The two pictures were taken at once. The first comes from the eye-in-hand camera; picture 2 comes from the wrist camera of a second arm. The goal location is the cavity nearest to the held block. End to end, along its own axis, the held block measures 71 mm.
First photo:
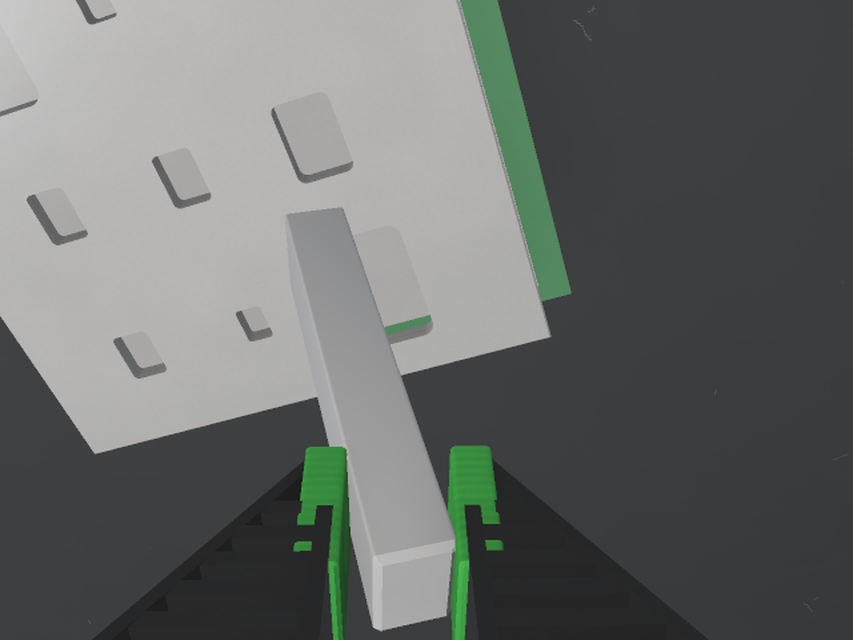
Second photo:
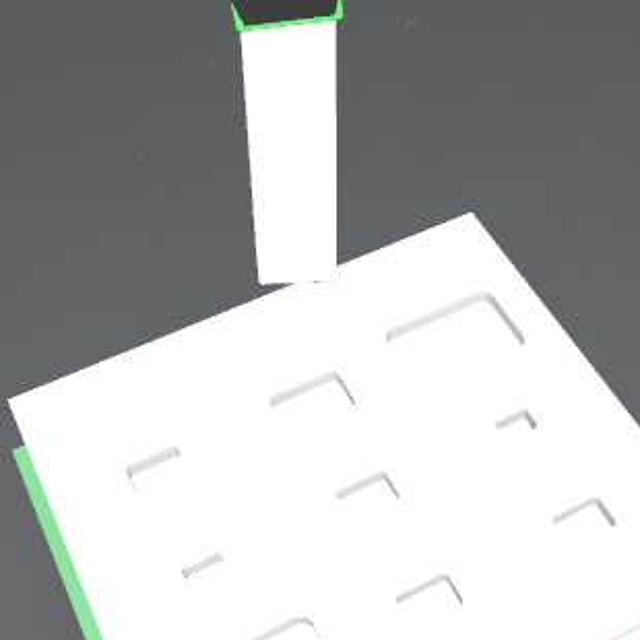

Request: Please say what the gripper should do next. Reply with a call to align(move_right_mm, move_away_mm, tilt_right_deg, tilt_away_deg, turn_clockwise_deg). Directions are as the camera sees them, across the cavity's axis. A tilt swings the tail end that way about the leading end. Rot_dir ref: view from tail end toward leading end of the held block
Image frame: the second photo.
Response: align(-2.8, -3.5, -9, -13, -18)
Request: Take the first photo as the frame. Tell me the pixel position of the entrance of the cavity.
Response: (312, 139)
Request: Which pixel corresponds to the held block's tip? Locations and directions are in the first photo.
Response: (315, 244)
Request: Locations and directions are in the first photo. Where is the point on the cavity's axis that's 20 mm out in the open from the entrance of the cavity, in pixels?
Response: (304, 178)
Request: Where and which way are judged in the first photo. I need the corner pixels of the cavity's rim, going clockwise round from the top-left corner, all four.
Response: (268, 107), (325, 89), (355, 169), (300, 185)
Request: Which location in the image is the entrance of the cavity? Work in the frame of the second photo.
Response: (312, 401)
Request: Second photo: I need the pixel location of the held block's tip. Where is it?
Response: (296, 272)
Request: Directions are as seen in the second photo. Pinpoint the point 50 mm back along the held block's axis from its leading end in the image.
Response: (287, 30)
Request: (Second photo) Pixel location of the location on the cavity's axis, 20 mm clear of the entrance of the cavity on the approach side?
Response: (300, 352)
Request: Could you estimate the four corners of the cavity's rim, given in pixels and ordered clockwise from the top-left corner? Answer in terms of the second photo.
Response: (267, 397), (335, 368), (357, 404), (288, 435)
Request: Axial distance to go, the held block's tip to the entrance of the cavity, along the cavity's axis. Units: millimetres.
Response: 42.4 mm
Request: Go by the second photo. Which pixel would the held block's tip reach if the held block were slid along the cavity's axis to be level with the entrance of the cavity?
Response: (320, 388)
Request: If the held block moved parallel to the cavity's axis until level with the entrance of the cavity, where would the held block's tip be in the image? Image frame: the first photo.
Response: (330, 150)
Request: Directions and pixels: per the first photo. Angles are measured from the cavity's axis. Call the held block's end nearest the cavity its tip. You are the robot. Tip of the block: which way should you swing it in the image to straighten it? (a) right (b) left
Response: a
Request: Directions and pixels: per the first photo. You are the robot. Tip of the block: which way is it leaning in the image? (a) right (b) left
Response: b
